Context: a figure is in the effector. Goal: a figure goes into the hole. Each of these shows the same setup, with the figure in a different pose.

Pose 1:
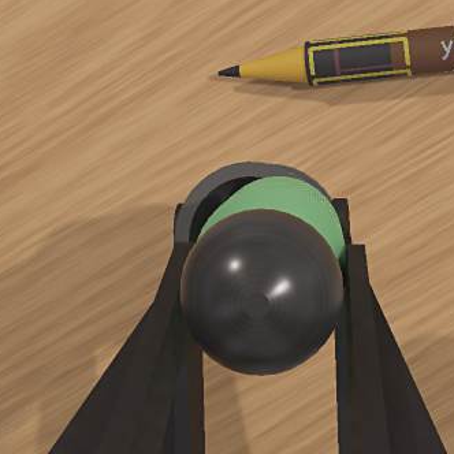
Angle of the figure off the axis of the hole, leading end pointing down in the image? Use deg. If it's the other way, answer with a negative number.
-7
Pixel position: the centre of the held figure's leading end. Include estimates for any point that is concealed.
(278, 240)
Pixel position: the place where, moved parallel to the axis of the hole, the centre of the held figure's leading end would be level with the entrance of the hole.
(286, 240)

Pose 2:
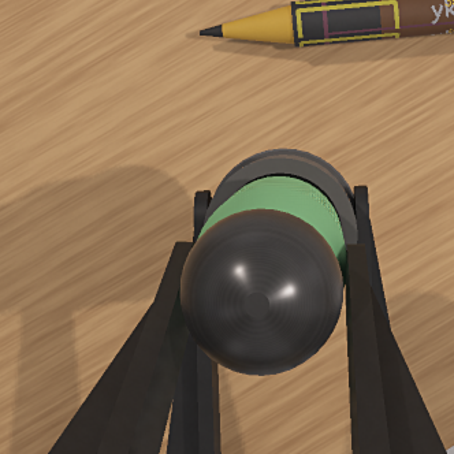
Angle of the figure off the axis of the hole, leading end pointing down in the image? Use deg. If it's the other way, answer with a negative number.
0
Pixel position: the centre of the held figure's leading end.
(278, 240)
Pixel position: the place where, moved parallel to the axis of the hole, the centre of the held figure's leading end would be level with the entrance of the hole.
(280, 235)

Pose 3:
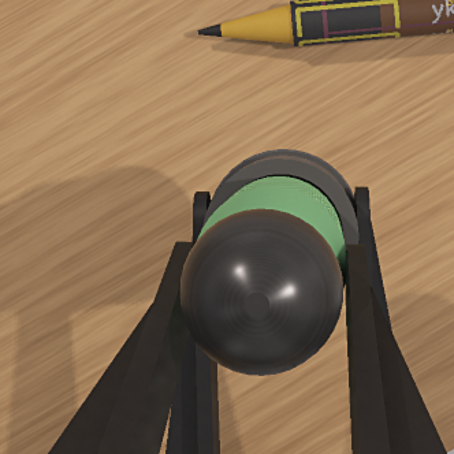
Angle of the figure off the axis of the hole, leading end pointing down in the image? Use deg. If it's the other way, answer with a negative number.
0
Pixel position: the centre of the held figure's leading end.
(278, 240)
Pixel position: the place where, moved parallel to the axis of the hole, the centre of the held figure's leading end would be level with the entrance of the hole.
(279, 237)

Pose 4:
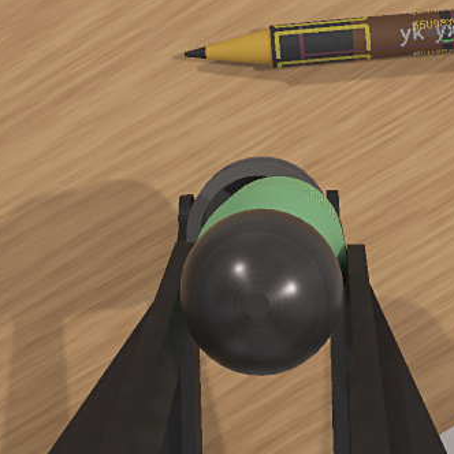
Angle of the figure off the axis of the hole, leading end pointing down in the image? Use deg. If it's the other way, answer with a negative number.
-2
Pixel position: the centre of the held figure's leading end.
(278, 240)
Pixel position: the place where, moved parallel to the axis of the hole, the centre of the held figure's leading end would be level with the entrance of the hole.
(281, 231)

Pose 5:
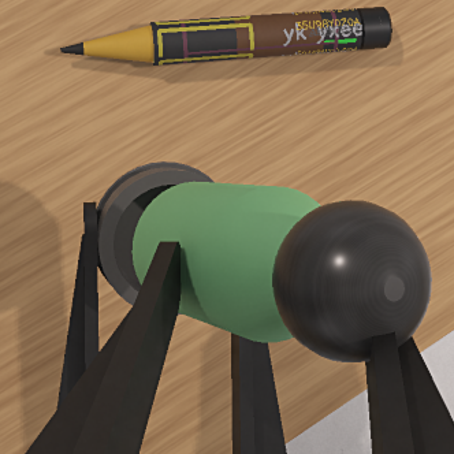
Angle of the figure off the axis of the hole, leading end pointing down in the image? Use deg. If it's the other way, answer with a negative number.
1
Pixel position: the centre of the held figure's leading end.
(194, 246)
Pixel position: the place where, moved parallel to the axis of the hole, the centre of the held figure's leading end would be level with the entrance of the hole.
(179, 232)

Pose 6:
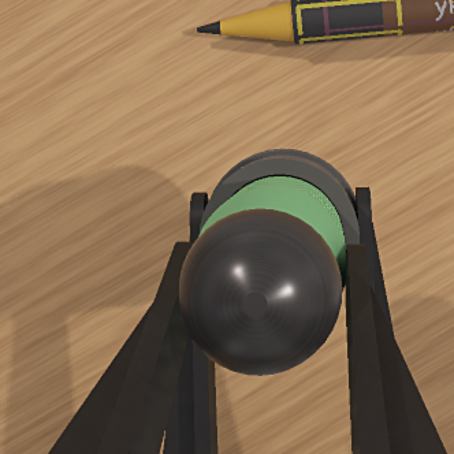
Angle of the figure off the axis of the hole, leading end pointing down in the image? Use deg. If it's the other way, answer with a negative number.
0
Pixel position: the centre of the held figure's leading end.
(279, 240)
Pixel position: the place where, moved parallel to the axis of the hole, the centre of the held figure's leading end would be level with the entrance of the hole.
(279, 240)
